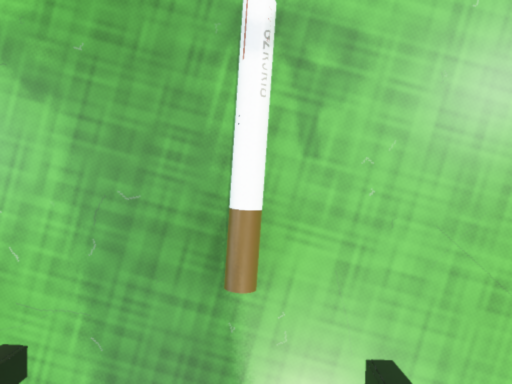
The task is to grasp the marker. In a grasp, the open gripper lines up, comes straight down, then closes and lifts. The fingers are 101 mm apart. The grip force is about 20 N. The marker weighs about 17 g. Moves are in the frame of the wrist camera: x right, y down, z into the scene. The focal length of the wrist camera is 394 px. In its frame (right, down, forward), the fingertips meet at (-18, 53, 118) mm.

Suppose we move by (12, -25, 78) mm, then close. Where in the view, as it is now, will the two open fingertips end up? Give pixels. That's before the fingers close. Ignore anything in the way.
(142, 244) and (345, 251)

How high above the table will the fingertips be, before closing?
8 mm

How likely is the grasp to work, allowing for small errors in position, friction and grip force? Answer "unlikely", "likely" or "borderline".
likely
